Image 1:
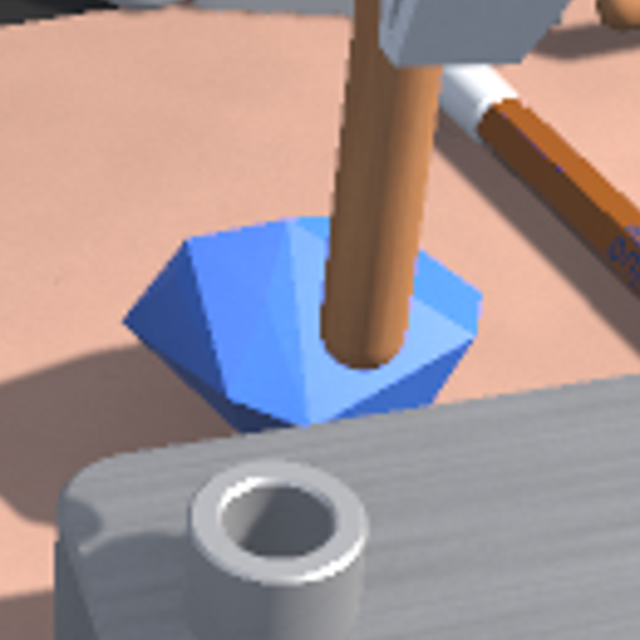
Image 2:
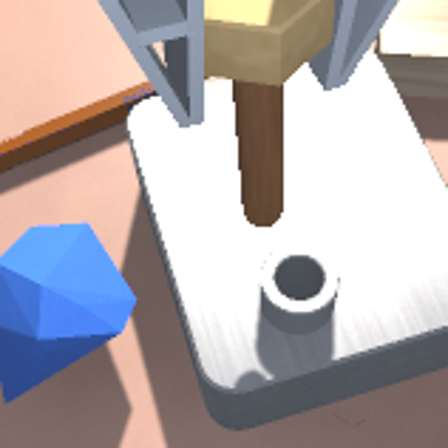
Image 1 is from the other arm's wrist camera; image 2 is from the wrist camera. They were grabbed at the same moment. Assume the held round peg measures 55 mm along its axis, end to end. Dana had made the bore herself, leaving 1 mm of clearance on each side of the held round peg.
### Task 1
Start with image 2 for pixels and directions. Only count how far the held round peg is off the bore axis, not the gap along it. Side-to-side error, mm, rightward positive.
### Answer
-7 mm
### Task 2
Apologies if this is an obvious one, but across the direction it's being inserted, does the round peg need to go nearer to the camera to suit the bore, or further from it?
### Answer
nearer
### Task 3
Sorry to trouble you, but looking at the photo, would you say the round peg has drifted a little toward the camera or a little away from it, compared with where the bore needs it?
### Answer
away
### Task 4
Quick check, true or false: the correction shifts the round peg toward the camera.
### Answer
True
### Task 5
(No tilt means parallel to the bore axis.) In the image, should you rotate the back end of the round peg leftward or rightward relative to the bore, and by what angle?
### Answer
Rightward, 2°
